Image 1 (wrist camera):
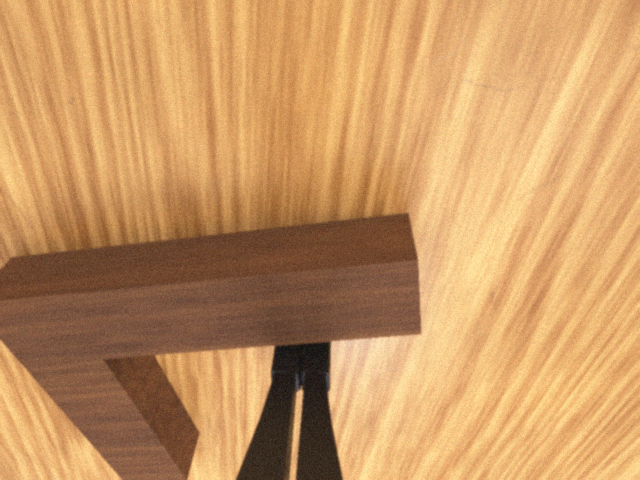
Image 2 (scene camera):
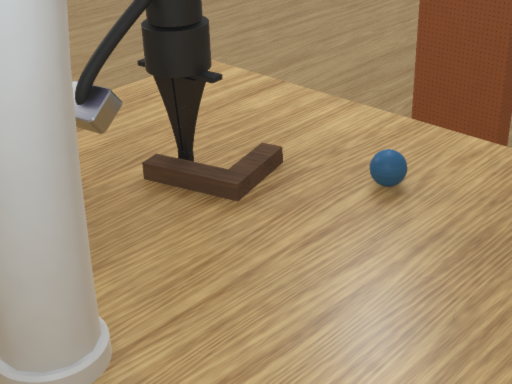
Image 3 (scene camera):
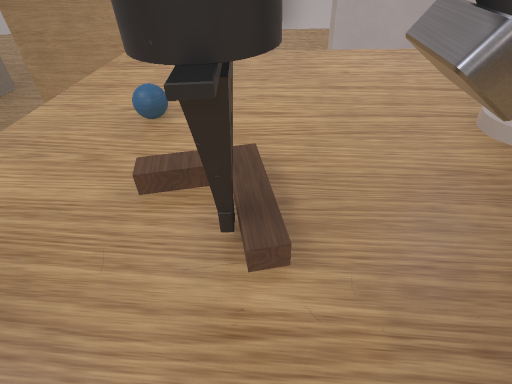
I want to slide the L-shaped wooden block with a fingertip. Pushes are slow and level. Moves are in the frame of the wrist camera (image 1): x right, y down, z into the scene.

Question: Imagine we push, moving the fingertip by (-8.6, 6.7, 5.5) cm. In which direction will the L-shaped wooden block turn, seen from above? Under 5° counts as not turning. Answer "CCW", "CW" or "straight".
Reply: CW

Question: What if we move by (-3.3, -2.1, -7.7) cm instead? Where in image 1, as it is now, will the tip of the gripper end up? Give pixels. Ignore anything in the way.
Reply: (66, 304)

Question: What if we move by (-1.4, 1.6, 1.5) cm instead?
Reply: (266, 371)
